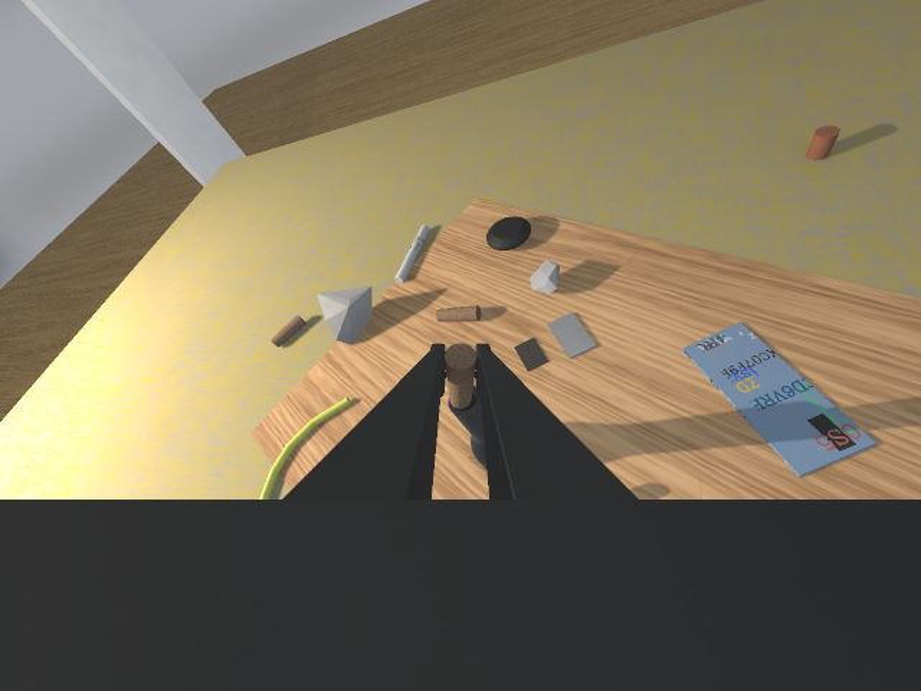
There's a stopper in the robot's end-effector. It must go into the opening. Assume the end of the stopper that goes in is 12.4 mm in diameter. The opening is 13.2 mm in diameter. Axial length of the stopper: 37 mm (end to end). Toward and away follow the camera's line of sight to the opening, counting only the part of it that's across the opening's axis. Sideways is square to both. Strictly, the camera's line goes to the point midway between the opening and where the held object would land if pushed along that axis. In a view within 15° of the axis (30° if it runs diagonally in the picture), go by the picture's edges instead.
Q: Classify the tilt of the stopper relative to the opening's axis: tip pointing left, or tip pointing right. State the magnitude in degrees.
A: Left, 17 deg
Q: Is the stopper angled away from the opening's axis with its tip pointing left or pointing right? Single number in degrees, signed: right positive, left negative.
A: -17
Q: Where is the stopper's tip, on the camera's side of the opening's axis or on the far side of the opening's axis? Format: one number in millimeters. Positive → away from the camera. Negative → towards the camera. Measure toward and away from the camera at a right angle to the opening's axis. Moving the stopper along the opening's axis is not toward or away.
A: -1
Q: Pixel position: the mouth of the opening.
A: (464, 399)
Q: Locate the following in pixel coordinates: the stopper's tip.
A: (460, 398)
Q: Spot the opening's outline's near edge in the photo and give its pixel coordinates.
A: (471, 408)
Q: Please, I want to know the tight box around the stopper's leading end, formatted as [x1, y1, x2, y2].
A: [449, 389, 471, 408]
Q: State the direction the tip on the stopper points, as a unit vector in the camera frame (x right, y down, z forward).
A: [0.00, 0.59, 0.81]
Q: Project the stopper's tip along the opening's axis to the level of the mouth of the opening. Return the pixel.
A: (462, 401)
